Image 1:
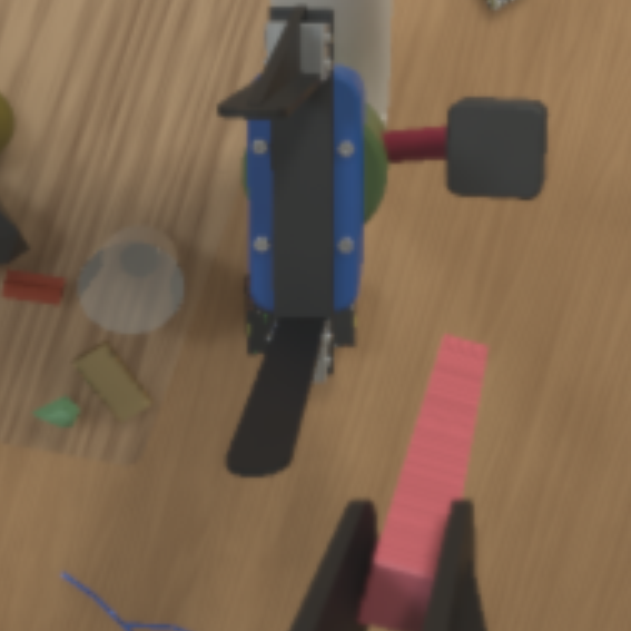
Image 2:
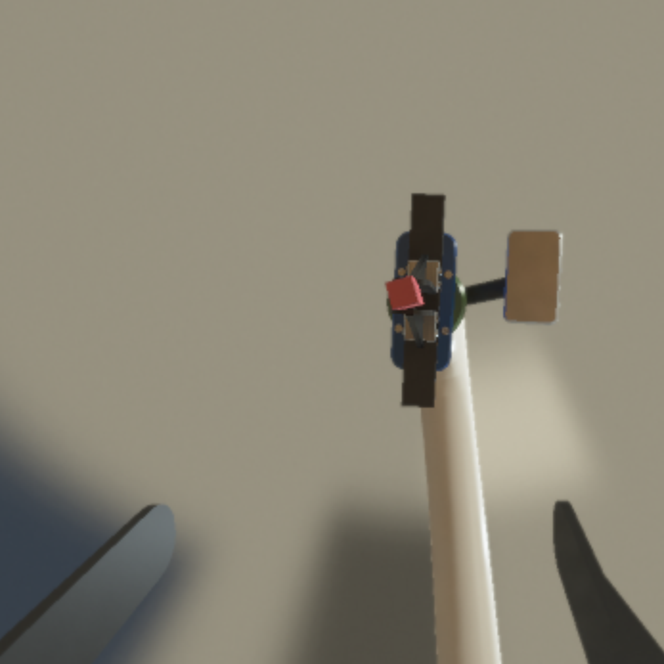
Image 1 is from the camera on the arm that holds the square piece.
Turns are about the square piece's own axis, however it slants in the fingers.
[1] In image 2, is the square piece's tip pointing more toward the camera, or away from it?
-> toward

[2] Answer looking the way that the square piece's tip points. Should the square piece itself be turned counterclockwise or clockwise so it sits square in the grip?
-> counterclockwise
